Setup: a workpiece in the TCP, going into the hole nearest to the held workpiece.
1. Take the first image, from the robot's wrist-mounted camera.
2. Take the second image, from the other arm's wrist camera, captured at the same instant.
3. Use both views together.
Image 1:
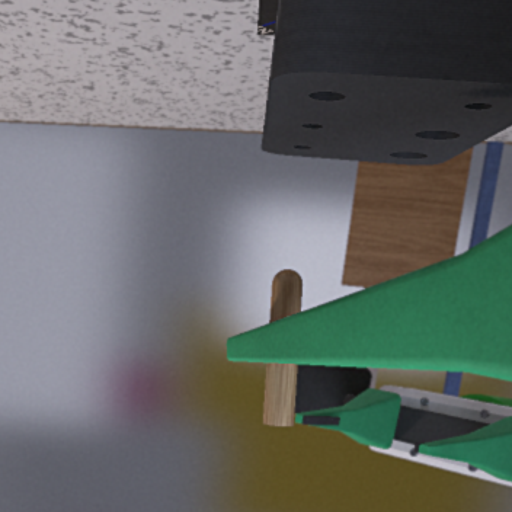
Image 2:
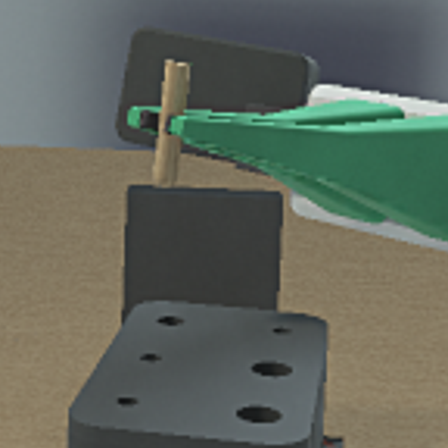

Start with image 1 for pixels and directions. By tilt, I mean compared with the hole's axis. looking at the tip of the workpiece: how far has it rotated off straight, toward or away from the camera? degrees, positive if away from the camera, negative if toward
+5.1°
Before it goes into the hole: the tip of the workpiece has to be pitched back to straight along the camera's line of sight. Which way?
Toward the lens
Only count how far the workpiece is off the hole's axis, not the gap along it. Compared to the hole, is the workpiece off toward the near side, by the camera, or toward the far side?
Toward the near side, 1.9 mm.
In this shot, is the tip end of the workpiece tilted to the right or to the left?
It's tilted to the left.
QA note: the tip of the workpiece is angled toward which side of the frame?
Left
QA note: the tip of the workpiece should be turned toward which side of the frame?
Right
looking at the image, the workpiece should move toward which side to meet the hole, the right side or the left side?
the right side
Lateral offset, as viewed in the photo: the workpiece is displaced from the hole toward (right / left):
Left
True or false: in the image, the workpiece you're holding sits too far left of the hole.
True
